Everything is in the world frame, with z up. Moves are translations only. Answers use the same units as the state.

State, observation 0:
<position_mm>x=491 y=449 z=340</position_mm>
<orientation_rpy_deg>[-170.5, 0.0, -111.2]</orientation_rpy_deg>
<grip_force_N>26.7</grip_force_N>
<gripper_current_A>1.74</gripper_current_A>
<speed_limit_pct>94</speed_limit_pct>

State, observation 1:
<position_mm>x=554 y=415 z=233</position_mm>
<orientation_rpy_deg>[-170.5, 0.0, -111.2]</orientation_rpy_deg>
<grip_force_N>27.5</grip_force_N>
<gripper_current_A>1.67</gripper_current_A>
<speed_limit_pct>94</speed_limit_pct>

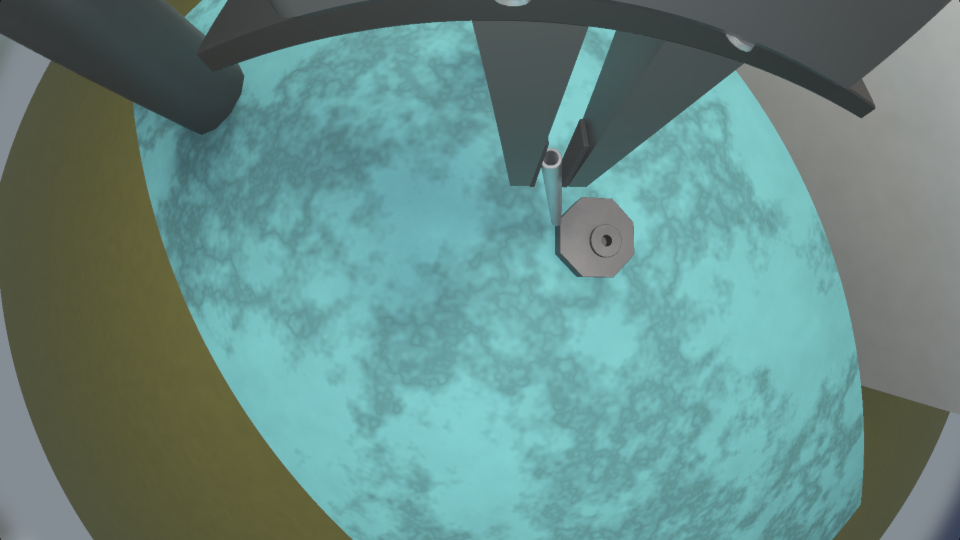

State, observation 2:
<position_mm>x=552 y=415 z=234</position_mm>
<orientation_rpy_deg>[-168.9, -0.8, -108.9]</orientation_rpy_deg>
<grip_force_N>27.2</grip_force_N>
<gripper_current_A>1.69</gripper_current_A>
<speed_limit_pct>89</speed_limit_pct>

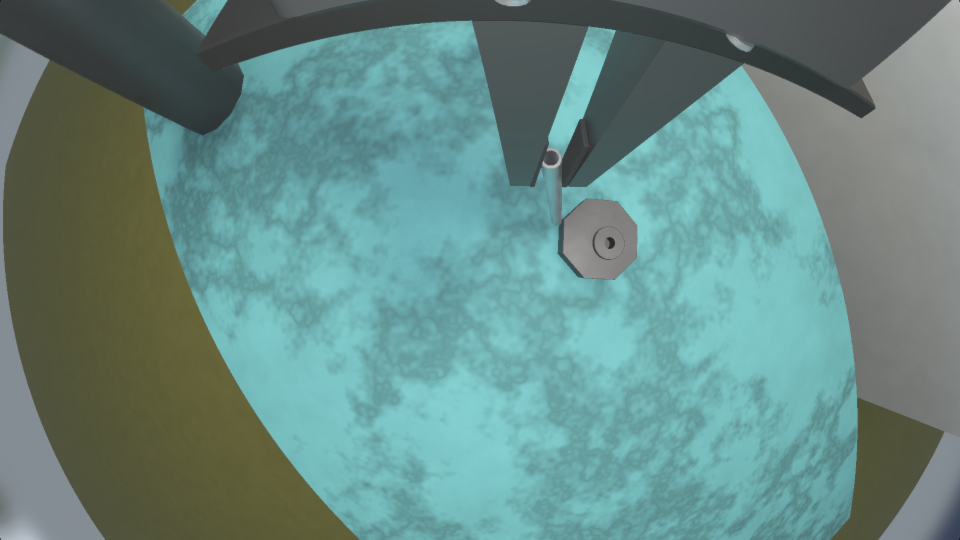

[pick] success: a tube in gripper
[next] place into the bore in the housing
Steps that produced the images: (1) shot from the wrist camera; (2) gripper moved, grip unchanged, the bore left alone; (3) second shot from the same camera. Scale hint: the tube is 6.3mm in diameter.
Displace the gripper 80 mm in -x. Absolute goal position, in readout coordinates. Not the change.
x=472 y=415 z=234
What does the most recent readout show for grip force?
27.2 N
